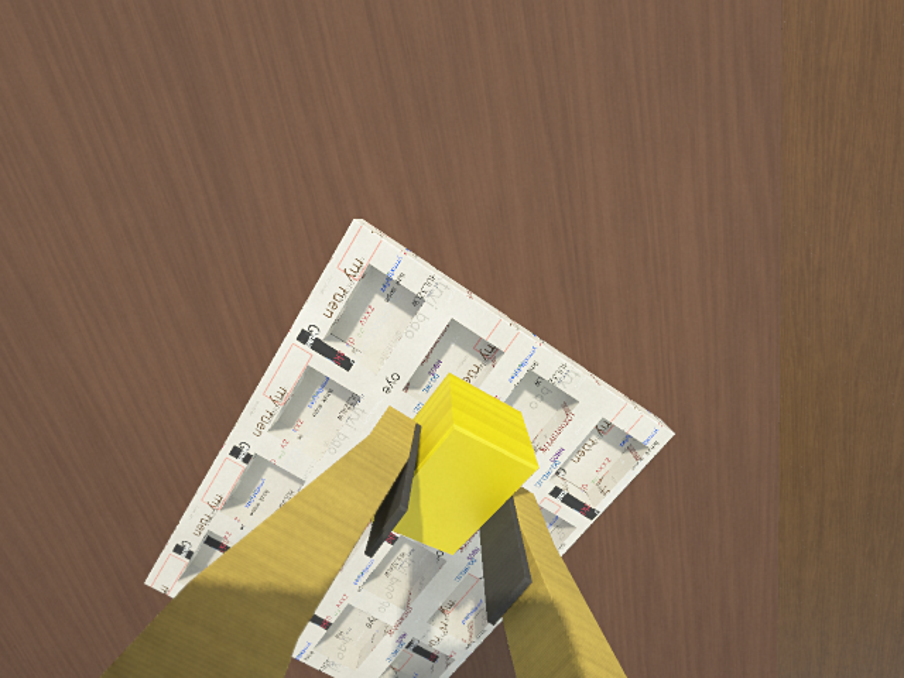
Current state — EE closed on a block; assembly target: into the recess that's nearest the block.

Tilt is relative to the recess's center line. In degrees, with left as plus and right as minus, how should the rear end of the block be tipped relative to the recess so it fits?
+5°
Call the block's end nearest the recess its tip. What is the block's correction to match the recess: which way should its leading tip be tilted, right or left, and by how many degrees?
Right, 5 degrees
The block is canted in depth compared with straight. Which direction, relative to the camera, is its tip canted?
Toward the camera
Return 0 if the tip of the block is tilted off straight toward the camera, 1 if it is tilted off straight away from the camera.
0
